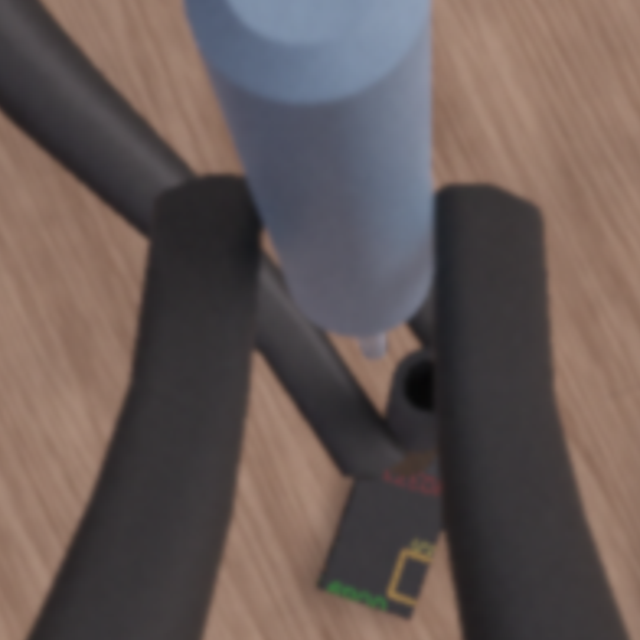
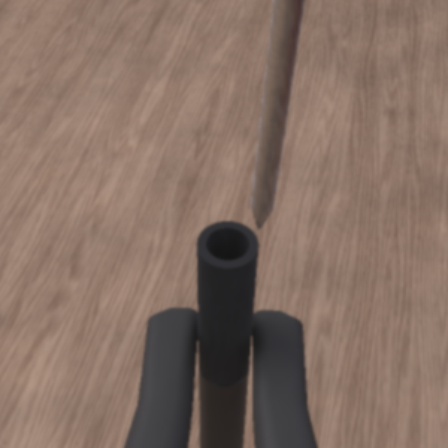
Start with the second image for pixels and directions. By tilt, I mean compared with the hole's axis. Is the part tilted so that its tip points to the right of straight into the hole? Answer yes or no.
no
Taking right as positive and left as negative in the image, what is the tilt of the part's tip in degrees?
-2°
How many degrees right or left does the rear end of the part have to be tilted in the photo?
2° left.
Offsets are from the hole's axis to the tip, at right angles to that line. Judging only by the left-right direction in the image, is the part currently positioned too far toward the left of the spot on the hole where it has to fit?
No
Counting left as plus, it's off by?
-4 mm
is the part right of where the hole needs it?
yes
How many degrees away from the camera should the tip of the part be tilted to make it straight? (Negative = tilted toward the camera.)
-2°
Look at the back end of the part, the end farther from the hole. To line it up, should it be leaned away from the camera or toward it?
Away
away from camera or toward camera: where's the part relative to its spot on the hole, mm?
toward camera, 5 mm
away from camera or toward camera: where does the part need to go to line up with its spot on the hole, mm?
away from camera, 5 mm
